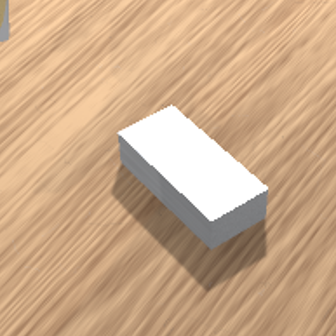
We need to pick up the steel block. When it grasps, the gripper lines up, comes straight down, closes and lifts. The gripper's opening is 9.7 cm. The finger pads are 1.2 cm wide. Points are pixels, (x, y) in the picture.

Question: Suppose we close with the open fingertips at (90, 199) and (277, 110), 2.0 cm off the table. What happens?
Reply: The fingers miss it, and close on air.
